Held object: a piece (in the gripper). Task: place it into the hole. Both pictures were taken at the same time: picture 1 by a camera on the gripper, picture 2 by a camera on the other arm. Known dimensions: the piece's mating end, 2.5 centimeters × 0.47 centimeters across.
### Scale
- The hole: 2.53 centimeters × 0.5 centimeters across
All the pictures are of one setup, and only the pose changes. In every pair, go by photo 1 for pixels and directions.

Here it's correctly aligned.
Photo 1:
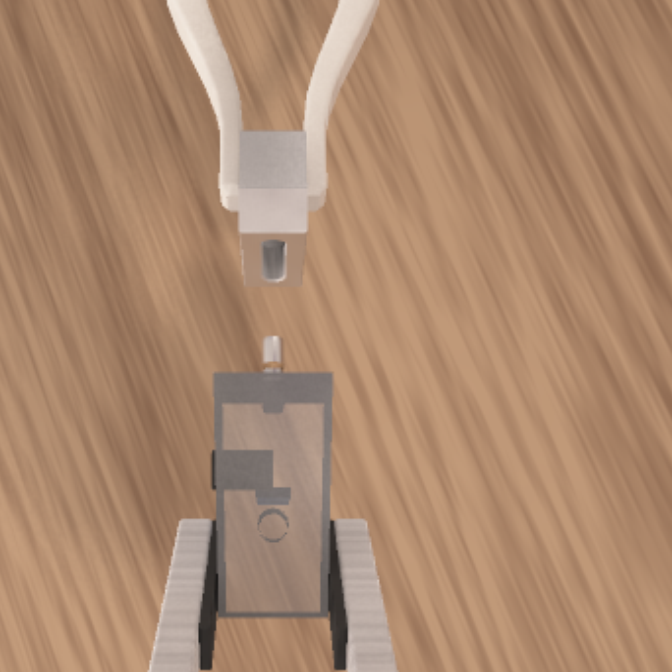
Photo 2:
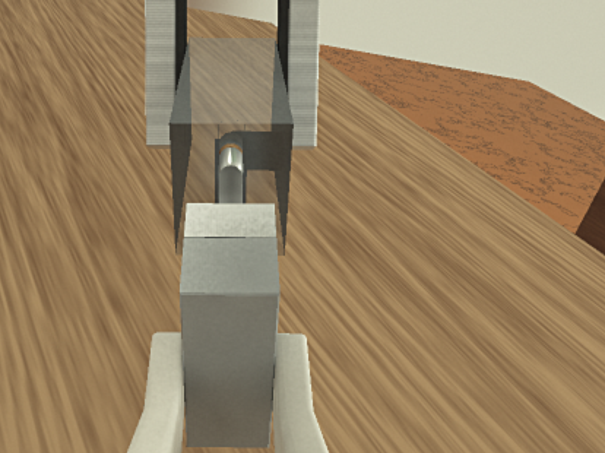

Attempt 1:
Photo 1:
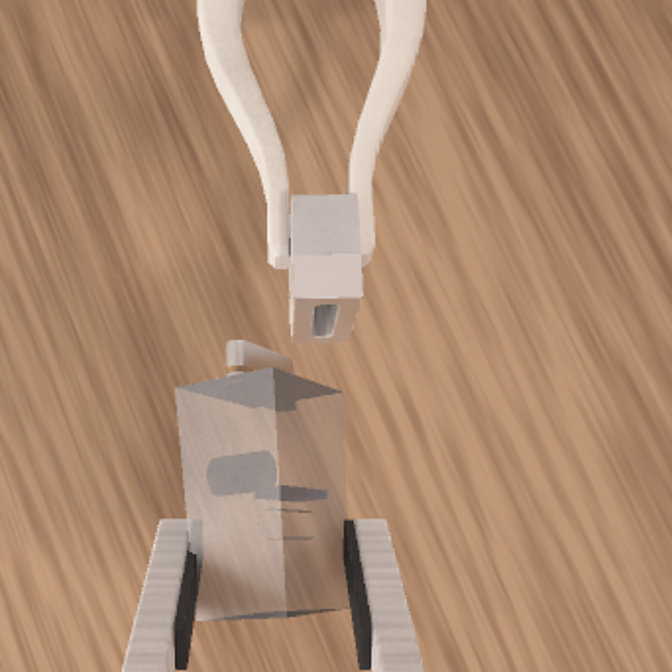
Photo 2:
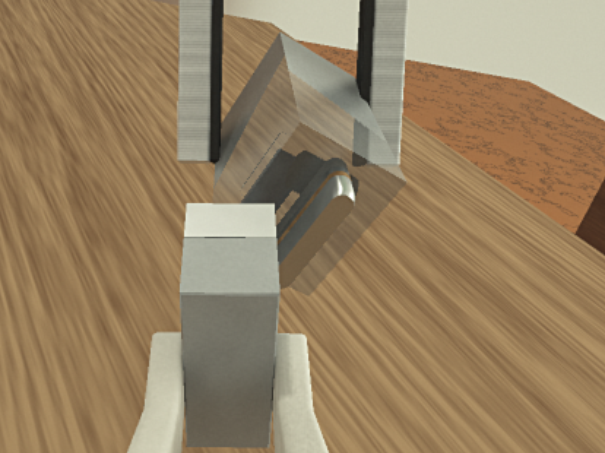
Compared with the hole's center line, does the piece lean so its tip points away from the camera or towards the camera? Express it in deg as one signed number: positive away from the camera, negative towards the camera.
-0.1

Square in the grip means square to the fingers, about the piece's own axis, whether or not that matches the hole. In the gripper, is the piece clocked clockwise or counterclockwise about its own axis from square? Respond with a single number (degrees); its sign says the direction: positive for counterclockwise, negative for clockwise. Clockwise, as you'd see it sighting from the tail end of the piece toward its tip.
30.8

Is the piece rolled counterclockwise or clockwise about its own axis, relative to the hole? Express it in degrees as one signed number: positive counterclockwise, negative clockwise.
30.8

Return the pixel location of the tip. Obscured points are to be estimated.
(260, 351)

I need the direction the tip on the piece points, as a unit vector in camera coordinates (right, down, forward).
[-0.06, -0.96, 0.26]

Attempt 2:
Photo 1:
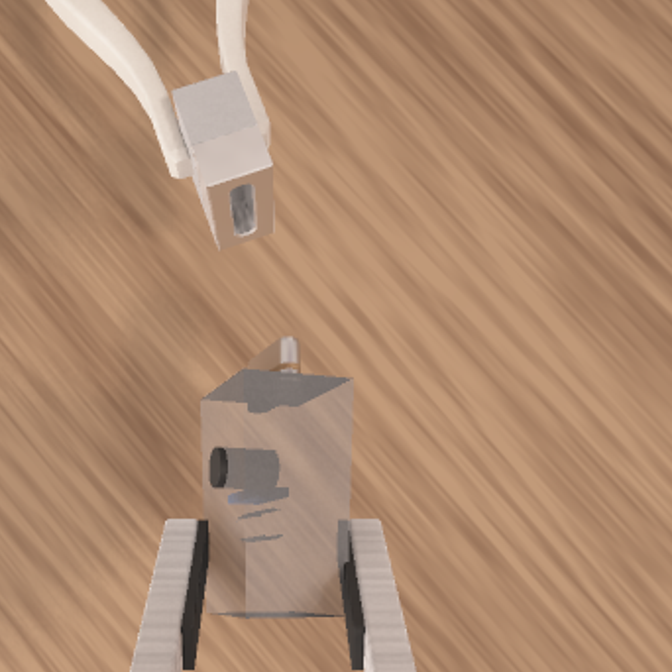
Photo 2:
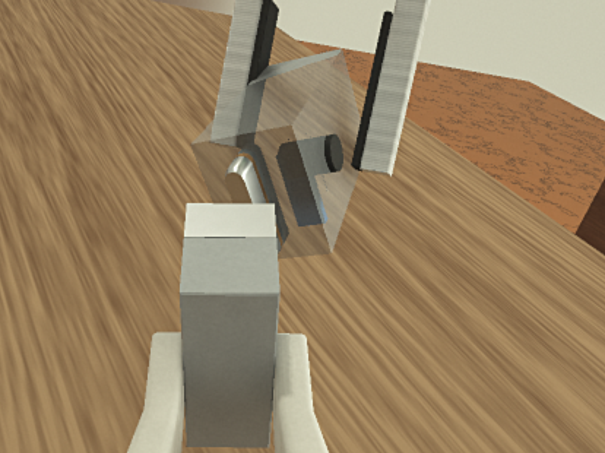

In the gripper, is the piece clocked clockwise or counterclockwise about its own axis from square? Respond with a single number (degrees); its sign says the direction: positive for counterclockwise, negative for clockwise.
-20.3

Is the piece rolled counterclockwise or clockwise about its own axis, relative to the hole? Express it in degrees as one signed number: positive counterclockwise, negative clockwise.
-20.9

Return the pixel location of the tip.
(272, 351)

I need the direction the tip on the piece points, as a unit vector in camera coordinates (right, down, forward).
[0.00, -0.96, 0.26]

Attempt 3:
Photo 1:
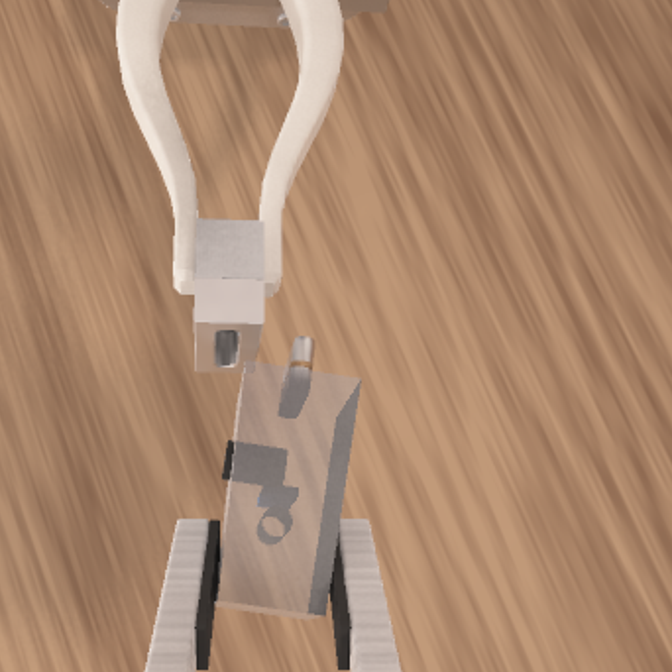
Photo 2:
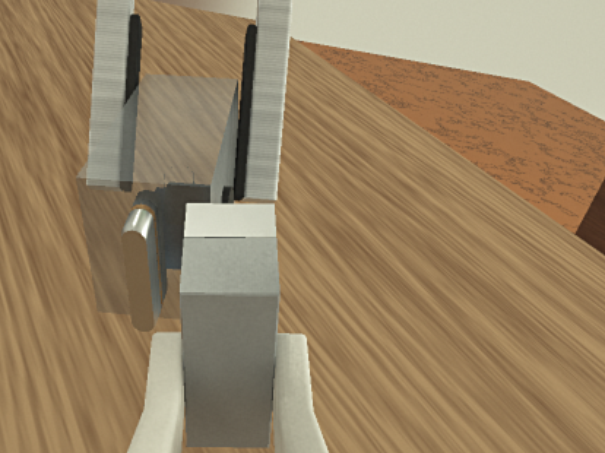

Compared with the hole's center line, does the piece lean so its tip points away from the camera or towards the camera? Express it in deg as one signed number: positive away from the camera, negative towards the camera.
1.2

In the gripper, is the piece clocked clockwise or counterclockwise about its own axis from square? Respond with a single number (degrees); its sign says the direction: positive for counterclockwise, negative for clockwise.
-5.5

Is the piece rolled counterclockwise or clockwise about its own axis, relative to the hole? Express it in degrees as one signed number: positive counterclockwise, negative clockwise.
-0.7

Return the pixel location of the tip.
(299, 354)

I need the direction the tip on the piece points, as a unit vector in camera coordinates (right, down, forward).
[0.13, -0.93, 0.34]

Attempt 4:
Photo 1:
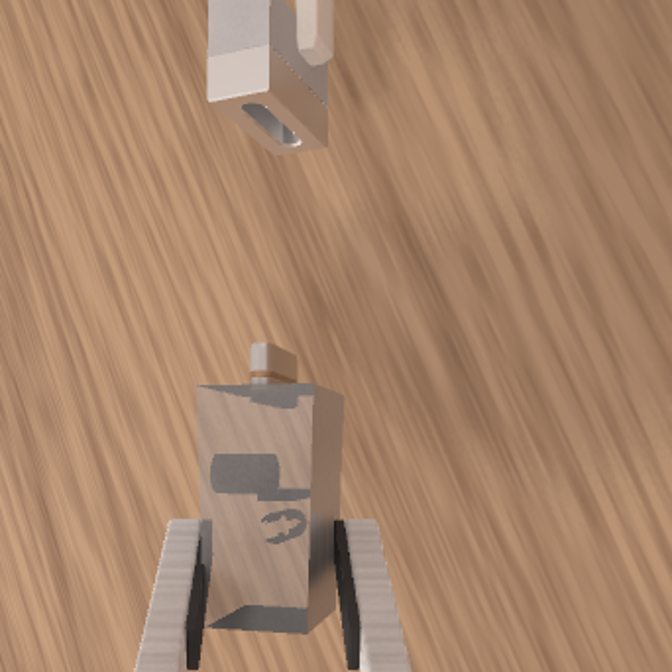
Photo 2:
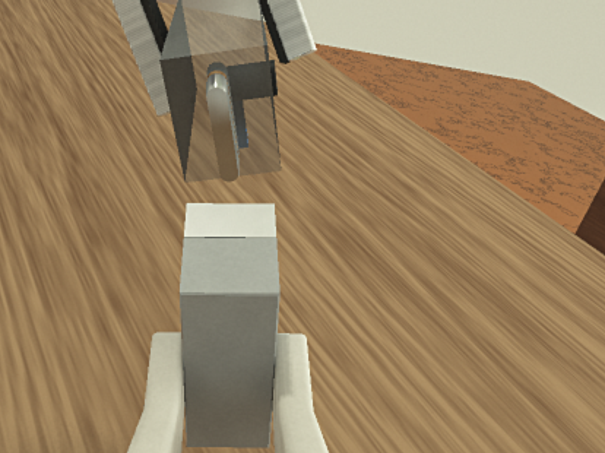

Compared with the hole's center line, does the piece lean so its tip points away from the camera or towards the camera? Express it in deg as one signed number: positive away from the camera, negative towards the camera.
0.0

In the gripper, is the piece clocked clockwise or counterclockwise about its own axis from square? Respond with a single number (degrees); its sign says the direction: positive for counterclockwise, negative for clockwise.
15.8

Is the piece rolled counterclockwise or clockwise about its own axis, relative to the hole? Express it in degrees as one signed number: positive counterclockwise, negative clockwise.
-8.5

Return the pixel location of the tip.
(275, 350)

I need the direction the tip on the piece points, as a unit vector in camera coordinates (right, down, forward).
[0.01, -0.99, 0.13]

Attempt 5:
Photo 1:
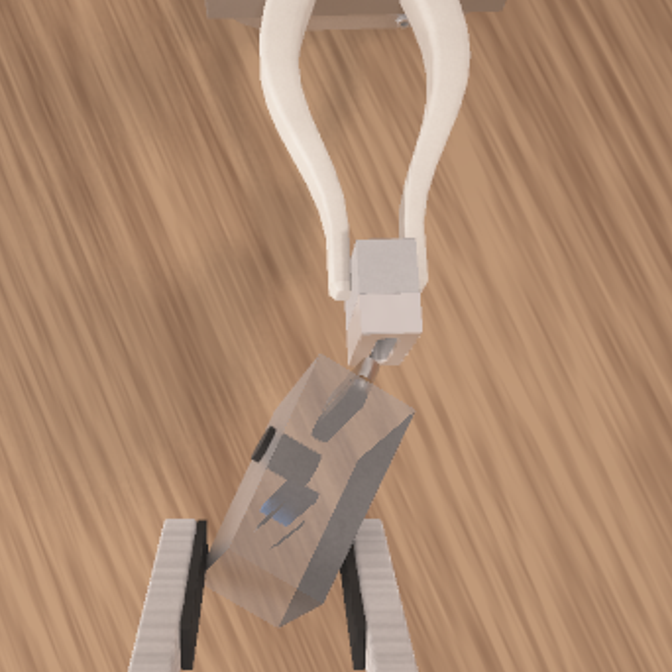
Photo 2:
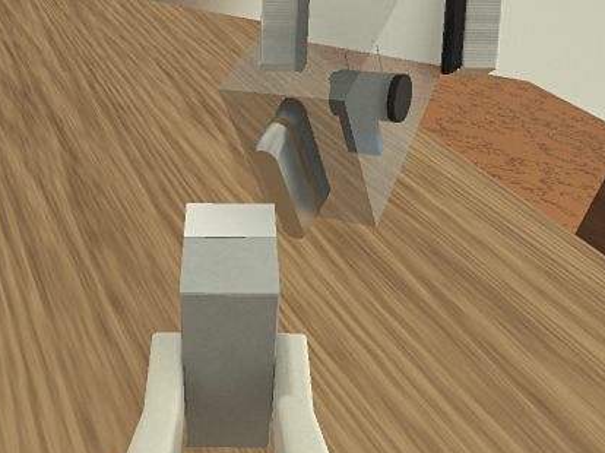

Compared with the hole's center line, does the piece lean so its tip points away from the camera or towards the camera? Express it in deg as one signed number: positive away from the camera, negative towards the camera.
26.1

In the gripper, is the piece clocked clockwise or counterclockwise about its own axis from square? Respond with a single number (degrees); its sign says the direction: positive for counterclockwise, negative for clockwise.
-19.8

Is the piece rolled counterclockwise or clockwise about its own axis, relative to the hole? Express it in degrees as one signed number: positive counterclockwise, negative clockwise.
-15.1

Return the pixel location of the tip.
(354, 381)

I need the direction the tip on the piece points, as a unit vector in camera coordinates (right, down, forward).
[0.41, -0.73, 0.54]
